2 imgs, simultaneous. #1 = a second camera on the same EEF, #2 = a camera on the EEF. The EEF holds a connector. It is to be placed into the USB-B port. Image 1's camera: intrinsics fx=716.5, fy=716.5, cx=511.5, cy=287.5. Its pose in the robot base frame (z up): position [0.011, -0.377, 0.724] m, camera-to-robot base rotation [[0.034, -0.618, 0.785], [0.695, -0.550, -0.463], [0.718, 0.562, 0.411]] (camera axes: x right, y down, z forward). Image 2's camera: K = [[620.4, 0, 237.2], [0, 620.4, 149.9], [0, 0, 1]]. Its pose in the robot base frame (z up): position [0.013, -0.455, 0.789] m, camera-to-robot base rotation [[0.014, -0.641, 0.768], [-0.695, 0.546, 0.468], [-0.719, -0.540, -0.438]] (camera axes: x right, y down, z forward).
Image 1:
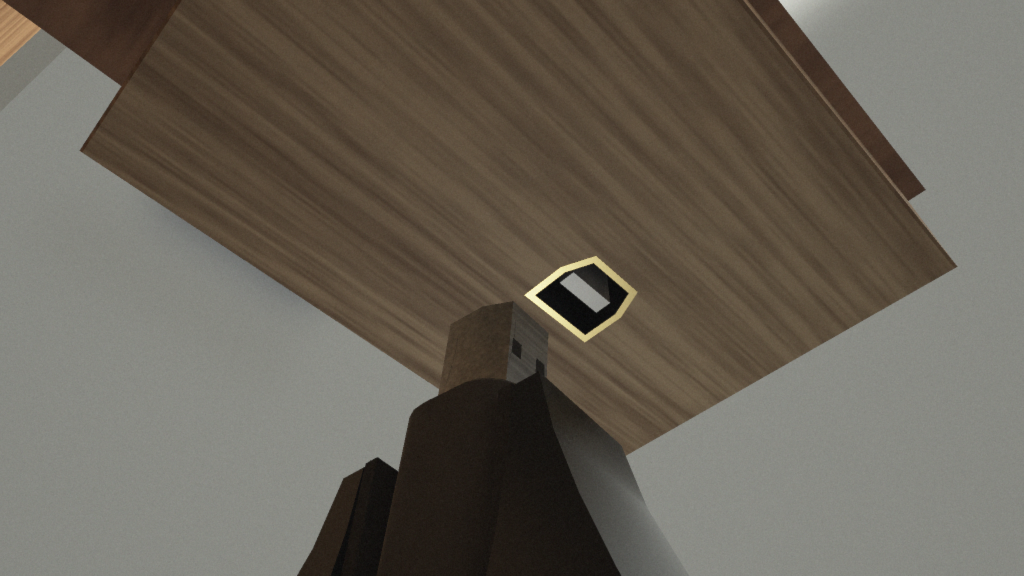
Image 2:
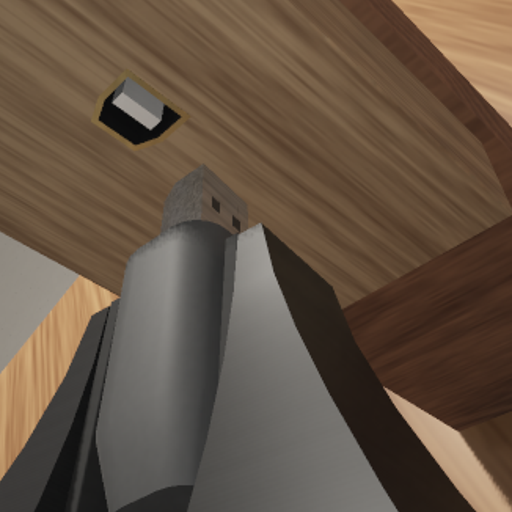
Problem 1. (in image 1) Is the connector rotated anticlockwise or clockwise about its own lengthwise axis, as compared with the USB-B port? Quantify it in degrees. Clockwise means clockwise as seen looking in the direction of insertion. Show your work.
Across its tip, its midline runs from (476, 343) to (531, 315)
Matched to the USB-B port, that would run from (479, 346) to (528, 313)
So it's rolled about 7° clockwise
Answer: clockwise, 7 deg
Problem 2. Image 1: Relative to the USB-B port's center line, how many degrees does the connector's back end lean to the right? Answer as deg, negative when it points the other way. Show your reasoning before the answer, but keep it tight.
Tip at (503, 330)
20 mm back along its center line: (485, 508)
If it were straight, that would be at (492, 495)
The difference has a component of 8.1 px to the left
At about 12.28 px/mm, that's 8.1 / 12.28 = 0.7 mm
Its back end leans asin(0.7 / 20) = 2° that way, so its tip points to the right
Answer: -2
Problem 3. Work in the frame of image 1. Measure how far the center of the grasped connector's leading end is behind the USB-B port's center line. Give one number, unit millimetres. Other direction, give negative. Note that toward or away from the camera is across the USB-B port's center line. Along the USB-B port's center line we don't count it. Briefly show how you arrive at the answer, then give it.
Image 1: tip at (503, 330), USB-B port at (585, 297)
Image 2: tip at (202, 198), USB-B port at (135, 115)
Let g be the gap along the axis, d the offset away from image 1's camera, and s the offset to the right in image 1
s ≈ -9.0 mm
In image 1 it looks 2.8 mm out along the axis: 0.63 g + 0.77 d + 0.06 s = 2.8
In image 2 it looks 7.9 mm out along the axis: 0.61 g - 0.75 d + 0.25 s = 7.9
Solving: g = 11.0 mm, d = -4.6 mm
Answer: -4.6
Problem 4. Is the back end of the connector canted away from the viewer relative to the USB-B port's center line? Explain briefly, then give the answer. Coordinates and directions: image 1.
If it were straight, the connector would be seen about 42° from end-on
It's seen about 47° from end-on
Its back end leans 47 - 42 = 5° away from the viewer, so its tip points toward the viewer
Answer: yes
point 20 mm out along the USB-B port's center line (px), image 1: (594, 428)
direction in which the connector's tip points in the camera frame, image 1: [0.07, -0.69, 0.72]
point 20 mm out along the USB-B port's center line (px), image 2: (109, 229)
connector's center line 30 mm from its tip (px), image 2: (192, 433)
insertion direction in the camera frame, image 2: [0.01, -0.64, 0.77]
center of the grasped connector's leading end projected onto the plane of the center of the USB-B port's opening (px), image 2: (207, 141)
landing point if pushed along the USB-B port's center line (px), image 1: (507, 266)
